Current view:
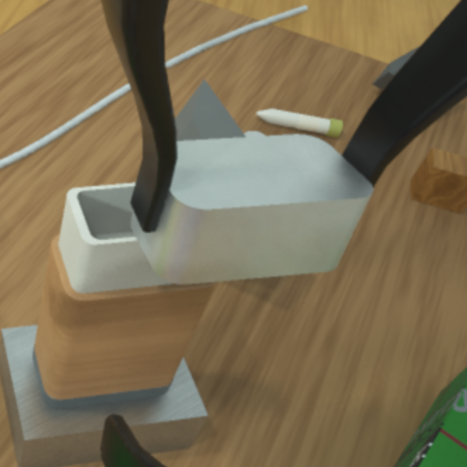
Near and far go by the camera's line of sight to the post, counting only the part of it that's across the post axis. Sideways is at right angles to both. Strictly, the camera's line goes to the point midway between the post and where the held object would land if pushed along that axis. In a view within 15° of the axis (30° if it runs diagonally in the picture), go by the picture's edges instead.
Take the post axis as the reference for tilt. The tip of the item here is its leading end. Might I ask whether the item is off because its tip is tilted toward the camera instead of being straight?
Yes
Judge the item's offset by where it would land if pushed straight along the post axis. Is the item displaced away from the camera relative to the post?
No
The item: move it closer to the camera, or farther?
Farther
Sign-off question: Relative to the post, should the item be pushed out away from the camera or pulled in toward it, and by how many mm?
Out away from the camera, 3.8 mm
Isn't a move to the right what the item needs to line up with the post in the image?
No
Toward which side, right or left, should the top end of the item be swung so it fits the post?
right
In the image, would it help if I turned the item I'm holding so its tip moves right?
No
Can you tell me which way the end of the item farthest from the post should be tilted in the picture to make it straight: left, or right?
Right
